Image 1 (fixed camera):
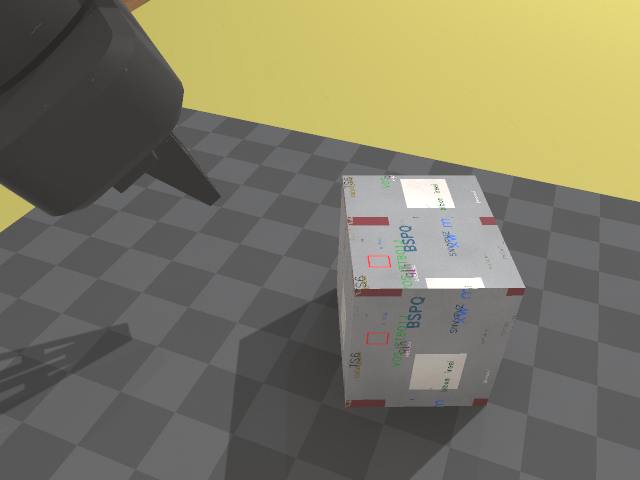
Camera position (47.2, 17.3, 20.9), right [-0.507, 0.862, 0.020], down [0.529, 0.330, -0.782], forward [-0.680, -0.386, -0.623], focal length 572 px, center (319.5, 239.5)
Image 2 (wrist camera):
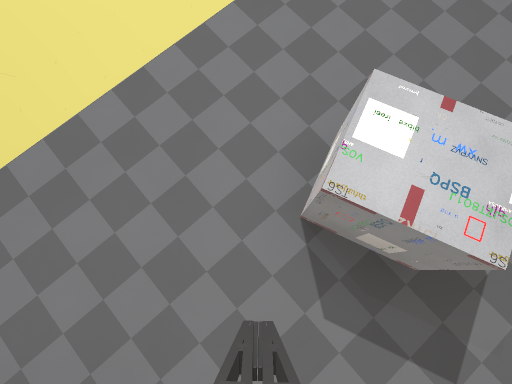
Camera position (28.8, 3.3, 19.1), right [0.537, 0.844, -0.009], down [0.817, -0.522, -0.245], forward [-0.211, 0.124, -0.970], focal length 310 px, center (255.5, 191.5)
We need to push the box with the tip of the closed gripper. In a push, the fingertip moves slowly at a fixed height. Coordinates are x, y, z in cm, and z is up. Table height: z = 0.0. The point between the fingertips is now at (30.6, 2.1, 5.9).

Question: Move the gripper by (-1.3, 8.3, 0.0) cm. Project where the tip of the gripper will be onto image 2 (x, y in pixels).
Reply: (401, 190)

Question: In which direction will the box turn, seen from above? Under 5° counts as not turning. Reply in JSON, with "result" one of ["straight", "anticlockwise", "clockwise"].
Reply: {"result": "straight"}

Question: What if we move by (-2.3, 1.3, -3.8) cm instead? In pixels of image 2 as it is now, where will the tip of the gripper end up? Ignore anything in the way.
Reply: (255, 262)

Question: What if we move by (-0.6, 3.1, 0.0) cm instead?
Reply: (314, 271)
